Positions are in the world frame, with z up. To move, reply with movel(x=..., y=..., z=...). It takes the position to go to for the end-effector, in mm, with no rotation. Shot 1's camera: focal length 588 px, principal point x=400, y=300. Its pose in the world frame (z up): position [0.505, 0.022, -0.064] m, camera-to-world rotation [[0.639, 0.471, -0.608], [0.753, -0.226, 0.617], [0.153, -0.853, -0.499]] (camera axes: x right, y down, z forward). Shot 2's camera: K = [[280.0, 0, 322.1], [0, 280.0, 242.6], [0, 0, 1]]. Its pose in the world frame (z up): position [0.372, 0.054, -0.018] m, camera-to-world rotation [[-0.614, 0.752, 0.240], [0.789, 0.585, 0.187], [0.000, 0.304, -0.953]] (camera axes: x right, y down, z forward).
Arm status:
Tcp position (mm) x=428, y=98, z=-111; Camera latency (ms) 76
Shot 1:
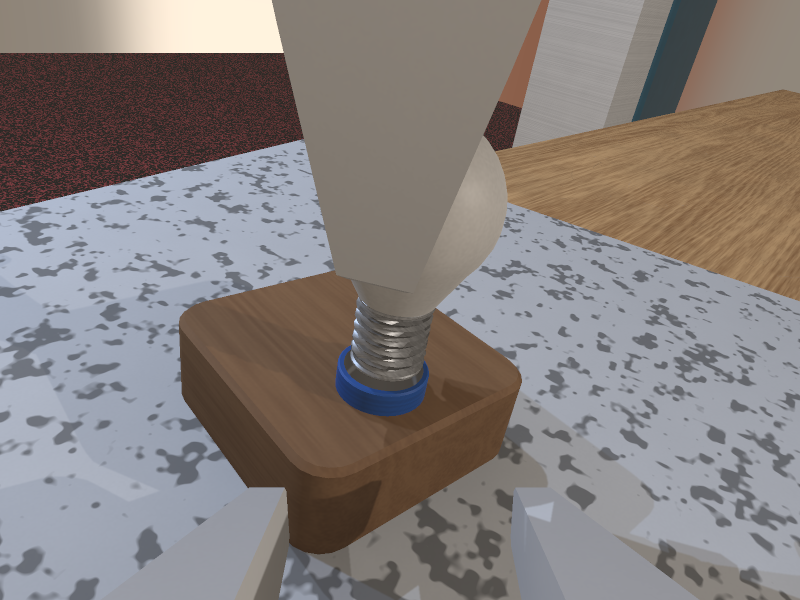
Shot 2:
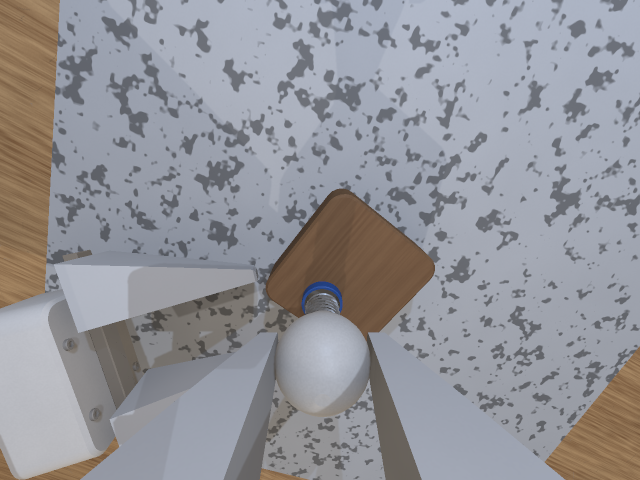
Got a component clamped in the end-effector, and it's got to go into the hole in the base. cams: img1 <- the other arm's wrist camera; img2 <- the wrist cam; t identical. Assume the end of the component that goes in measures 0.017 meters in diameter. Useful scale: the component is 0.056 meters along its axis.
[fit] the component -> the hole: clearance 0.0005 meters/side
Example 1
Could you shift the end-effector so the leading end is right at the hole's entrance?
movel(x=428, y=98, z=-112)
